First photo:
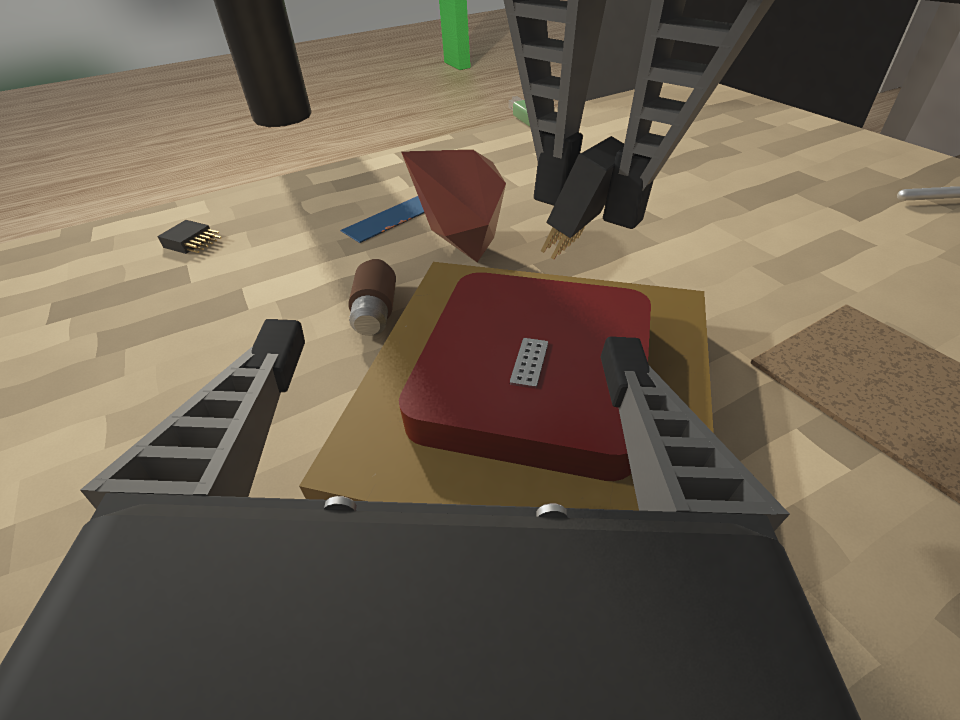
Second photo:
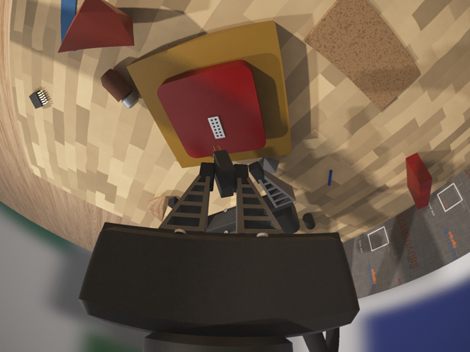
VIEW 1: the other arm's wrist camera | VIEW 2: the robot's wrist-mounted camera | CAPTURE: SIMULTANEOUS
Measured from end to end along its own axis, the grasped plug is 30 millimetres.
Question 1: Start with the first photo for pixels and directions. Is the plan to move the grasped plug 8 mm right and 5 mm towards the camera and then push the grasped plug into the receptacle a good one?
Not yet. That move goes the wrong way. Tilt the grasped plug's rear end 21 degrees left, pivoting on its tip. Roll it 18 degrees counterclockwise, as seen from its rear end. Shift the grasped plug 8 mm left and 5 mm towards the camera. Then push it straight in.
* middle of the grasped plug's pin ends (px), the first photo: (560, 244)
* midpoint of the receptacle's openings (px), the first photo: (529, 360)
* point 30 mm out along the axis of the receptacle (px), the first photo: (531, 290)
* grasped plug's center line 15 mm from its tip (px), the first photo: (583, 200)
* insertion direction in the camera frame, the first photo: [0.05, 0.73, 0.69]
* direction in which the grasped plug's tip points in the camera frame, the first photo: [-0.31, 0.64, 0.70]
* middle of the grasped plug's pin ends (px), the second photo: (216, 155)
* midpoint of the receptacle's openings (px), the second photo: (216, 128)
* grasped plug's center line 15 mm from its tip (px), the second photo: (221, 169)
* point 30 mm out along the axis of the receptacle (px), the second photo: (211, 150)
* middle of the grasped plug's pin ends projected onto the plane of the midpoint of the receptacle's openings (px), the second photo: (223, 120)
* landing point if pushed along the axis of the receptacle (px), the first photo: (553, 352)
